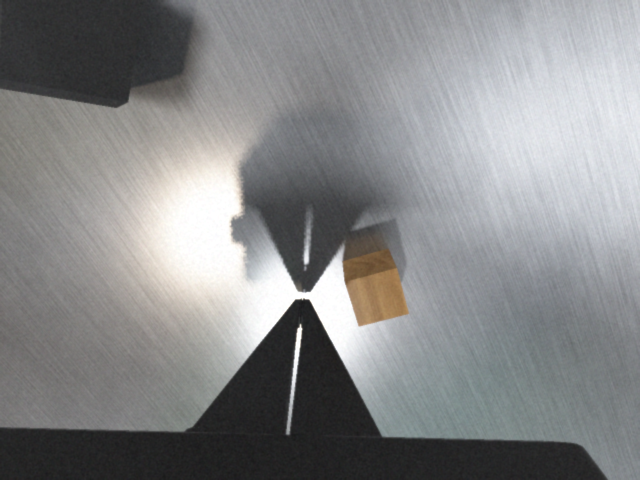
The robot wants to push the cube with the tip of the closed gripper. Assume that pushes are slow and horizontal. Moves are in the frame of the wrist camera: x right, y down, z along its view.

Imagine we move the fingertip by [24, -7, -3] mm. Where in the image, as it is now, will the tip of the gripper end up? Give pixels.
[356, 288]

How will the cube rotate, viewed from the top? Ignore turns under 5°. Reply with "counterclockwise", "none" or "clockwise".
none

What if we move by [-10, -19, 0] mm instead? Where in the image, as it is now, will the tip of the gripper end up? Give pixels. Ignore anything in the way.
[281, 260]

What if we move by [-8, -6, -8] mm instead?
[284, 293]

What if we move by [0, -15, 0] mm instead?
[302, 269]
